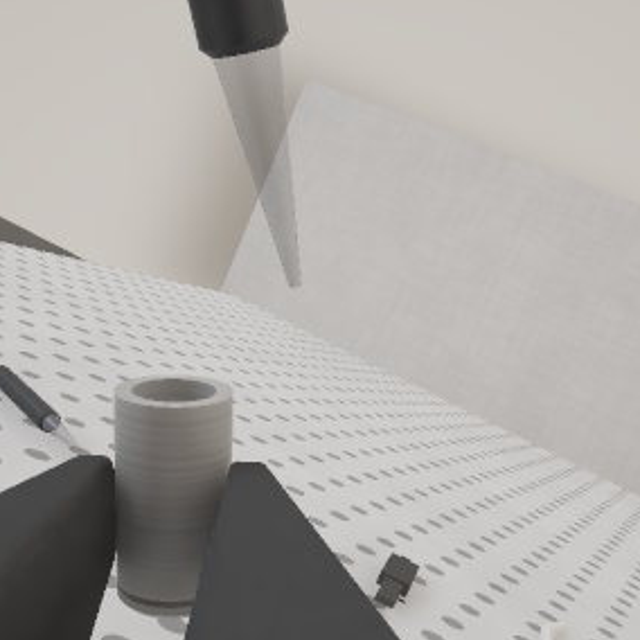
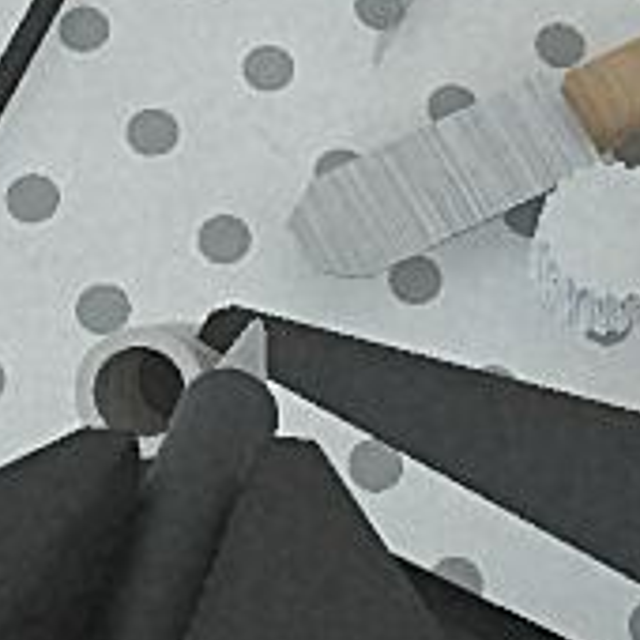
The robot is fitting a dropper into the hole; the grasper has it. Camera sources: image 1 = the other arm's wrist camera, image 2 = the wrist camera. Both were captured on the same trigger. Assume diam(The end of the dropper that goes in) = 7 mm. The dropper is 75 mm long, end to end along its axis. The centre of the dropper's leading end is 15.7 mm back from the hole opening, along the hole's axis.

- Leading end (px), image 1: (295, 285)
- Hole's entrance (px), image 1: (174, 390)
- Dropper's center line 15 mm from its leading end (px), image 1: (267, 151)
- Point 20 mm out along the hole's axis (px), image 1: (174, 230)
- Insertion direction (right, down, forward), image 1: [-0.05, 0.95, 0.31]
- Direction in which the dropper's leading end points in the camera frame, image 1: [0.19, 0.87, 0.46]
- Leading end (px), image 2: (257, 325)
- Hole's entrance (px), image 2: (139, 392)
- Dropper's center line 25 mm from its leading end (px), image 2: (229, 411)
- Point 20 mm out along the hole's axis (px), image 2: (98, 406)
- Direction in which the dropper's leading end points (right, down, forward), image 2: [-0.01, -0.34, 0.94]
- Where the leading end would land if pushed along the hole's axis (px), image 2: (275, 321)
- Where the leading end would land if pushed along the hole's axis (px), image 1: (289, 418)
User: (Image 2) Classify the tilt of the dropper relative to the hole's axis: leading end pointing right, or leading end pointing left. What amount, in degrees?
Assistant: Left, 1.4°
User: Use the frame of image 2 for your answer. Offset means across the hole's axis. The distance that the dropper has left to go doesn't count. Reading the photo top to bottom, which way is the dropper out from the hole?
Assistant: Toward the top
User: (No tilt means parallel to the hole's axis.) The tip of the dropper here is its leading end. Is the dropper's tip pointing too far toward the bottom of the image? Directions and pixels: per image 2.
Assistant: No
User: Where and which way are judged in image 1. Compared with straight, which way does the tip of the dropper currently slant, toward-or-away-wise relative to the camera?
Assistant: Away from the camera
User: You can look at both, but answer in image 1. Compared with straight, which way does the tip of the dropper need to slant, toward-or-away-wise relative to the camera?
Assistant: Toward the camera
